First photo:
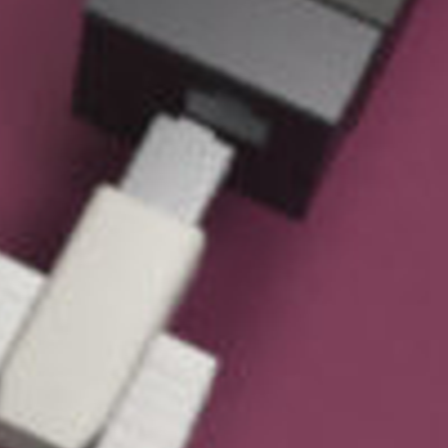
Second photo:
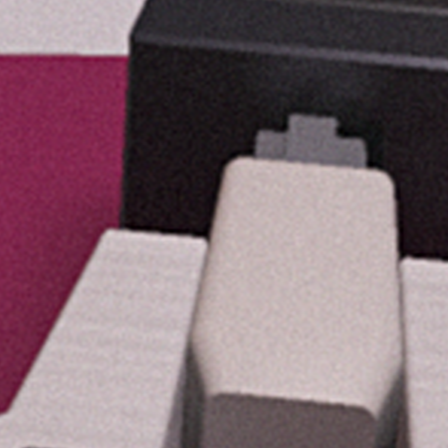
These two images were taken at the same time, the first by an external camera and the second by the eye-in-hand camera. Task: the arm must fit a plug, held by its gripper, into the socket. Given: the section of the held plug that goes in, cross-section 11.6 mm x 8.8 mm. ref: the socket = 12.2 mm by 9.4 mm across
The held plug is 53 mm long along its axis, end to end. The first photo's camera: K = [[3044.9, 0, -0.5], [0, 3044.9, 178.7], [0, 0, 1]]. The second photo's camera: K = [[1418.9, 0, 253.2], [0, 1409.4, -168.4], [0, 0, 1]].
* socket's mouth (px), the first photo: (227, 117)
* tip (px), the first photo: (194, 140)
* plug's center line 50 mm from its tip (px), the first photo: (40, 431)
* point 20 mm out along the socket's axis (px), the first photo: (168, 229)
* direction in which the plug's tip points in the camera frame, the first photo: [0.45, -0.80, 0.40]
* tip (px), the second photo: (309, 162)
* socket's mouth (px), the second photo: (334, 145)
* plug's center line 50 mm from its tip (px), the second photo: (288, 438)
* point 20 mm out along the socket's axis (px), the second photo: (331, 226)
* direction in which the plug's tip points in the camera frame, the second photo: [0.07, -0.19, 0.98]
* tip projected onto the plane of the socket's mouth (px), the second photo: (311, 141)
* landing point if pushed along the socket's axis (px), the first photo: (211, 108)
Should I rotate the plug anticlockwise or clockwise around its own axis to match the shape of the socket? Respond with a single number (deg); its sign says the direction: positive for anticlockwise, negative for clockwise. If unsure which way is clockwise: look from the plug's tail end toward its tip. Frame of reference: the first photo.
0.0
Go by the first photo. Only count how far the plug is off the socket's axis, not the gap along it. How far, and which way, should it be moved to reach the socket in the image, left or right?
2.7 mm right
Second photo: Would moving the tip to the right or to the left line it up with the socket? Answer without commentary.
right
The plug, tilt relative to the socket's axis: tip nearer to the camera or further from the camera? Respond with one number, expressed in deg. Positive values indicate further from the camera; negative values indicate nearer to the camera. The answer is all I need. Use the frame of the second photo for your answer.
-0.1
